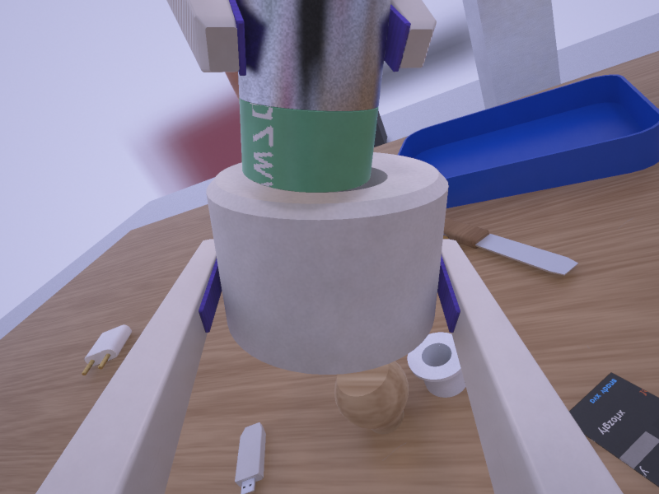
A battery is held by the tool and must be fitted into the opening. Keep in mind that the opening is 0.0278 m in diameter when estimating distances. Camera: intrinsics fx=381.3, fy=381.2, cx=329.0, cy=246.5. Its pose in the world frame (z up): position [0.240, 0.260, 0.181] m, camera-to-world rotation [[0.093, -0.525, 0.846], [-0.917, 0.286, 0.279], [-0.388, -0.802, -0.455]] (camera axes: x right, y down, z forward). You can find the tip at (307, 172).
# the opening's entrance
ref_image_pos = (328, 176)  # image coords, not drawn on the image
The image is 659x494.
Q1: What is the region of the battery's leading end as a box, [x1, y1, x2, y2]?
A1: [242, 155, 370, 194]
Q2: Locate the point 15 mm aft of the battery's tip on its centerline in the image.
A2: (310, 94)
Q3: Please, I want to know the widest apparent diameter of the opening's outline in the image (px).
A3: 118 px
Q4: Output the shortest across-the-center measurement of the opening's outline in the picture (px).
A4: 29 px
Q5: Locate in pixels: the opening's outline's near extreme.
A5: (330, 192)
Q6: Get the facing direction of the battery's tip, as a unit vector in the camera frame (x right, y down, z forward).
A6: [-0.06, 0.88, 0.46]
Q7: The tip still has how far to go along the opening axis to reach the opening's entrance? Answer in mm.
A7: 3.7 mm
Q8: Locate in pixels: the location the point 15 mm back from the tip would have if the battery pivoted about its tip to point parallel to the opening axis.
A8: (303, 93)
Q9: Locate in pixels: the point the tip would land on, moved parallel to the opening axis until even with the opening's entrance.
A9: (307, 189)
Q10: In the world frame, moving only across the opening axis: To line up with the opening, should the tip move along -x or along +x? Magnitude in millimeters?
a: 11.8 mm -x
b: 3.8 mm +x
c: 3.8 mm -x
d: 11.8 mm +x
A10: d
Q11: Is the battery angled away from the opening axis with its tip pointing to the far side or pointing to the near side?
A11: far side
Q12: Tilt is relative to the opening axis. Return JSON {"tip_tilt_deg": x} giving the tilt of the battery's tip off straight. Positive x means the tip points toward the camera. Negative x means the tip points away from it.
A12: {"tip_tilt_deg": -4}
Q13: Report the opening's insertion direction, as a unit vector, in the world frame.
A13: [-0.13, 0.35, -0.93]
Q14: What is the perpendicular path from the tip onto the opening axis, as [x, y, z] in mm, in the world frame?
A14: [11.8, -2.4, -2.6]
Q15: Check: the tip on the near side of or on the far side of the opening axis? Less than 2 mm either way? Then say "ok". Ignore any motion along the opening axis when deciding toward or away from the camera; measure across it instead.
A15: near side
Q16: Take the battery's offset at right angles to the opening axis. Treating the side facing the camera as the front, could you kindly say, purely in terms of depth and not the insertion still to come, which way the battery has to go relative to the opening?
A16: Toward the back
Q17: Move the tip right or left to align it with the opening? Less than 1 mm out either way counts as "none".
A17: right
